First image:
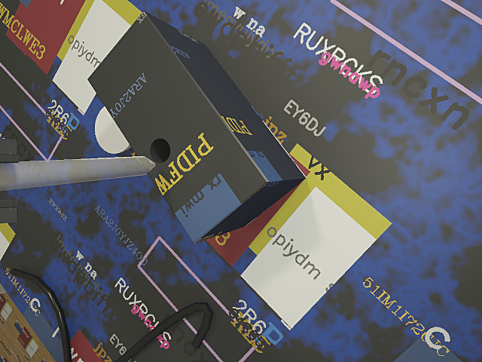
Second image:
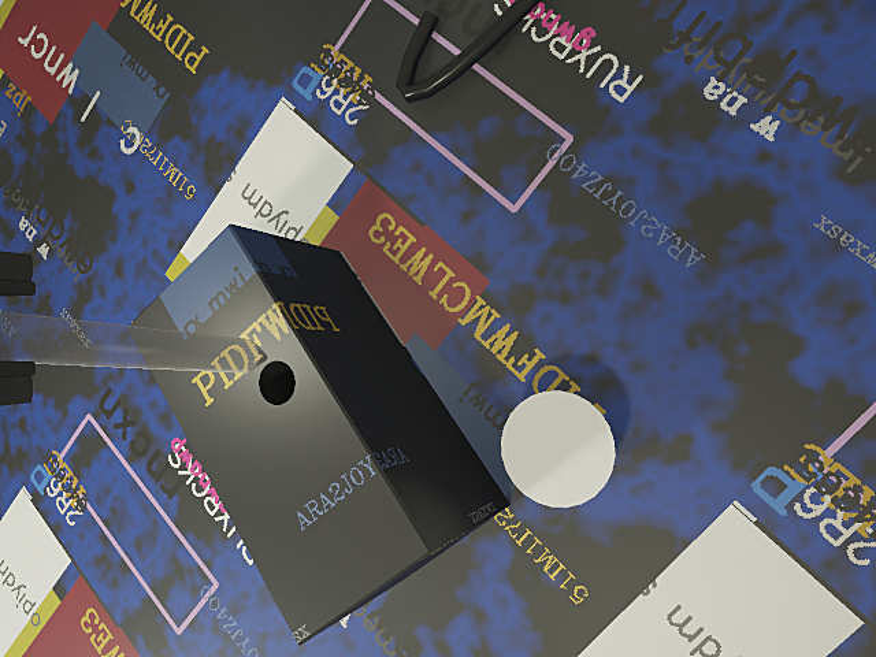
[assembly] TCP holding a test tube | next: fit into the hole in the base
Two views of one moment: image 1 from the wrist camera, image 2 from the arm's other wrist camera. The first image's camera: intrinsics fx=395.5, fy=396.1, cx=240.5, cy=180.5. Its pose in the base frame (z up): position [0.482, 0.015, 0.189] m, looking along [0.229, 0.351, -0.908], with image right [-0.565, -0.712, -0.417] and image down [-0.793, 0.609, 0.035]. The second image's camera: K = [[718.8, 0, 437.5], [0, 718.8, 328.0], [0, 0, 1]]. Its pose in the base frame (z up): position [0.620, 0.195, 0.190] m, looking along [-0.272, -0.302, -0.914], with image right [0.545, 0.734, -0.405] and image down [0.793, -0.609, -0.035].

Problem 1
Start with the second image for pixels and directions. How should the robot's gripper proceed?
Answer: Tilt the test tube's rear end 3° toward the bottom of the picture, pivoting on its tip. Shift the test tube 6.6 mm toward the bottom of the picture. Then guide it straight in.
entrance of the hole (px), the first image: [160, 150]
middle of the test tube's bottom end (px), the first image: [153, 164]
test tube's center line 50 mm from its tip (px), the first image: [62, 171]
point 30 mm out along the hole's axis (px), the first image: [114, 148]
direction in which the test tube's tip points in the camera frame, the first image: [0.42, -0.09, 0.90]
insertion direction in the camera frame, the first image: [0.42, -0.04, 0.91]
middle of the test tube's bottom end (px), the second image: [264, 357]
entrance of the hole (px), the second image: [276, 382]
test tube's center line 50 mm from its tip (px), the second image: [102, 344]
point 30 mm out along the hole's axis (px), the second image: [194, 387]
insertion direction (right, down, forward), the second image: [0.40, 0.04, 0.91]
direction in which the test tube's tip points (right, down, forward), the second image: [0.39, 0.09, 0.92]
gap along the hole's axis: 5.3 mm
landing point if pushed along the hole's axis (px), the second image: [276, 357]
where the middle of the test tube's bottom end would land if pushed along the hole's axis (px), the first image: [160, 164]
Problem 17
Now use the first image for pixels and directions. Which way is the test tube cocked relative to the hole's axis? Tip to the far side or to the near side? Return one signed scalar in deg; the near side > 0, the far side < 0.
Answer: 0
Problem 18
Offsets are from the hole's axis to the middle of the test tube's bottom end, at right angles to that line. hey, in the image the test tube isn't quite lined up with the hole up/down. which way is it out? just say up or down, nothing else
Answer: down
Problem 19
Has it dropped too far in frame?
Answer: Yes
